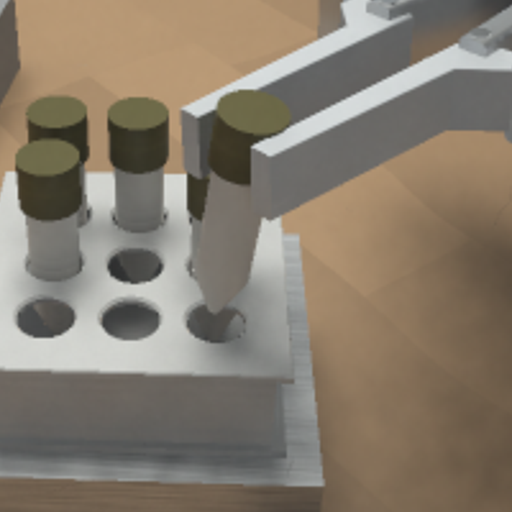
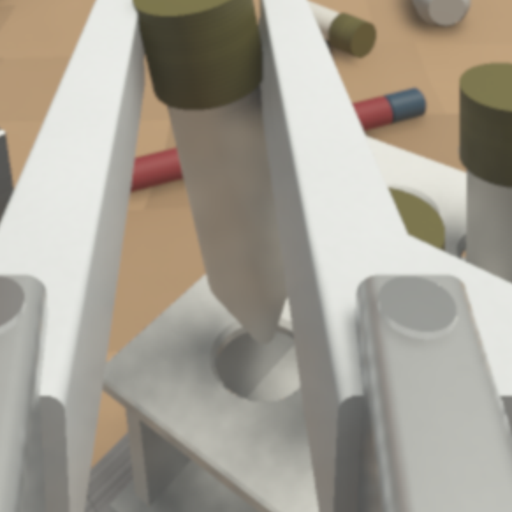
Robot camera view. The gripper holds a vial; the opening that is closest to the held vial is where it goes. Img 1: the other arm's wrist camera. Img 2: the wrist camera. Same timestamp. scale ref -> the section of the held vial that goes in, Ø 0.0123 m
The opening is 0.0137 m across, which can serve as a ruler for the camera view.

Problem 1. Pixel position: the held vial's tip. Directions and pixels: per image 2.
(264, 334)
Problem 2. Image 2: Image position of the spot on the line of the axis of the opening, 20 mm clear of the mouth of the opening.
(254, 237)
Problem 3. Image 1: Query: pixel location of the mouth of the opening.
(216, 320)
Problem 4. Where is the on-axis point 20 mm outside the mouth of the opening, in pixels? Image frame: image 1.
(219, 252)
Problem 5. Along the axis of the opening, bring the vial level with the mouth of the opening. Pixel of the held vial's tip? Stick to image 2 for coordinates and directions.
(265, 354)
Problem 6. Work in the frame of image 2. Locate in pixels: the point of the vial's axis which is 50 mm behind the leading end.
(198, 25)
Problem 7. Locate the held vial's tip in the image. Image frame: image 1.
(214, 308)
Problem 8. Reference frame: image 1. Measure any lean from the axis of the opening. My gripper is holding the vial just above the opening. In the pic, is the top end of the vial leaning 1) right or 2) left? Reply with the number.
1
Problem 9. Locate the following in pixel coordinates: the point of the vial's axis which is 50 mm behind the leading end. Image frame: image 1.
(249, 133)
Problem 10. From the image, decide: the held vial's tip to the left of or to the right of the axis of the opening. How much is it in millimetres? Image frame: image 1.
0 mm
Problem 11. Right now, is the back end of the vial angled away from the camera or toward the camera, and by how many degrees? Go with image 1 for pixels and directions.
Toward the camera, 3 degrees
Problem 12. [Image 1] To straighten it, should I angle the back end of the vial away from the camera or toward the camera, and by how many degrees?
Away from the camera, 3 degrees
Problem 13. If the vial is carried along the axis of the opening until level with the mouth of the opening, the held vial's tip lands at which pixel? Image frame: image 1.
(214, 319)
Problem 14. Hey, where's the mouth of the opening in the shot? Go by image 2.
(262, 355)
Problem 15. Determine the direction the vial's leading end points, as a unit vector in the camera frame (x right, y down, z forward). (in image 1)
[-0.10, 0.74, 0.66]
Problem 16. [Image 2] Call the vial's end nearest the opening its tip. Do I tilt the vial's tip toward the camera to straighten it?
Yes.
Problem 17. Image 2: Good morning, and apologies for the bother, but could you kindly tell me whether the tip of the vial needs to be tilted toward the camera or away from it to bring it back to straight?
Toward
